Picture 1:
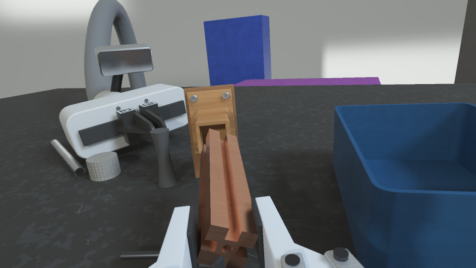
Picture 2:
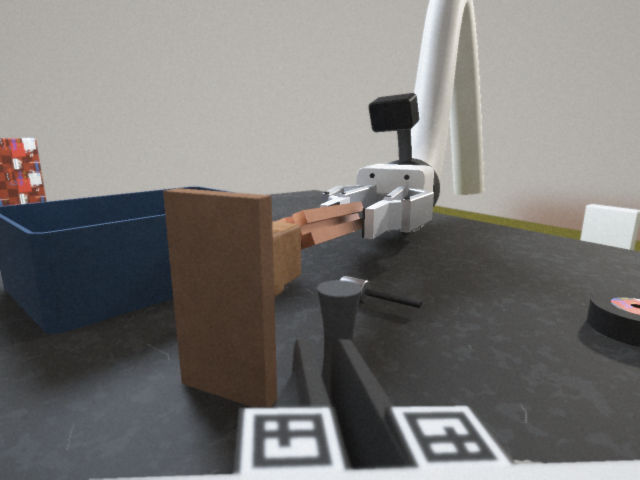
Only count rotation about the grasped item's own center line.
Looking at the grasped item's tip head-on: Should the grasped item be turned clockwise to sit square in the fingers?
Yes

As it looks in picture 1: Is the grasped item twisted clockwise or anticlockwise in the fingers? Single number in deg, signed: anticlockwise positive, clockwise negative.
-24

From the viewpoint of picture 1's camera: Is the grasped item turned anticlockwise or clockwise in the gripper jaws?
Clockwise

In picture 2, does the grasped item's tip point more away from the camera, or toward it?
Toward

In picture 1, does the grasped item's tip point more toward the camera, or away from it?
Away

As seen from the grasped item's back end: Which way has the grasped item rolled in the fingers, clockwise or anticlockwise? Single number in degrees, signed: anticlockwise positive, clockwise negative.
-24
